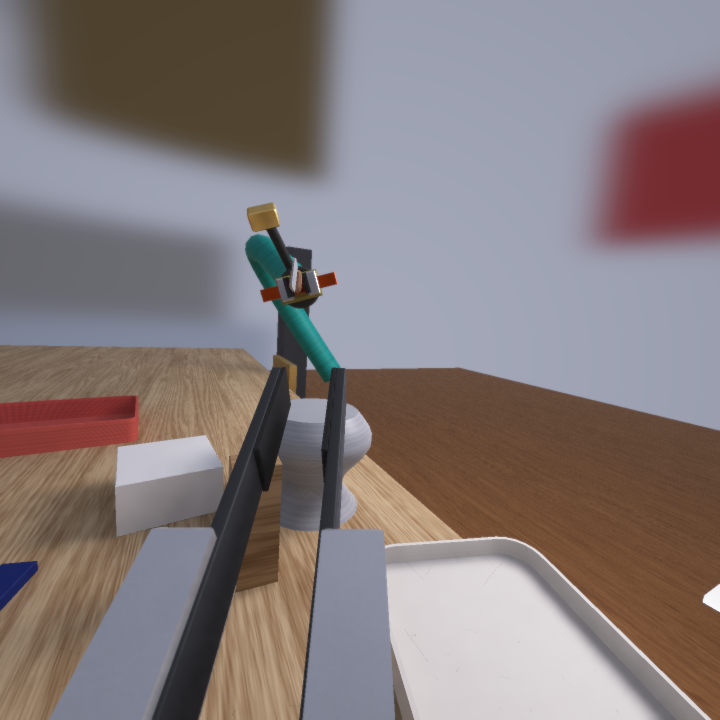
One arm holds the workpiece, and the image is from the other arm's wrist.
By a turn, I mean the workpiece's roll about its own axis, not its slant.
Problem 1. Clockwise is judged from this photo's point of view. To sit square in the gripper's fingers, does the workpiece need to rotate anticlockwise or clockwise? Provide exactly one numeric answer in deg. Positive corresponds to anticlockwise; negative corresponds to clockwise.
22
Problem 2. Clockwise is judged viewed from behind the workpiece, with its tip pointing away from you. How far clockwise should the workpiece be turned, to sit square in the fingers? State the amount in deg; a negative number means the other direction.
22
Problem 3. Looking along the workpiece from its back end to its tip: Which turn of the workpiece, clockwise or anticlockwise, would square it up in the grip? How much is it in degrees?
clockwise, 22°
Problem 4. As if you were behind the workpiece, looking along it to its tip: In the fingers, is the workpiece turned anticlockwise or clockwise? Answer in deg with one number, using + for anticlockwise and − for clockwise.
22
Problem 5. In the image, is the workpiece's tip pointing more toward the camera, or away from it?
toward
